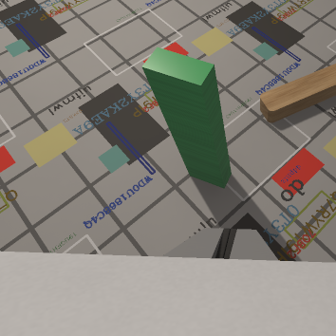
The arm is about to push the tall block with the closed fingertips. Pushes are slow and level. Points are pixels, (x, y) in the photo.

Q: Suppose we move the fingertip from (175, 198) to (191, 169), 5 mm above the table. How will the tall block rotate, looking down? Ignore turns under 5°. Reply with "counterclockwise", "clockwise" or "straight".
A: clockwise
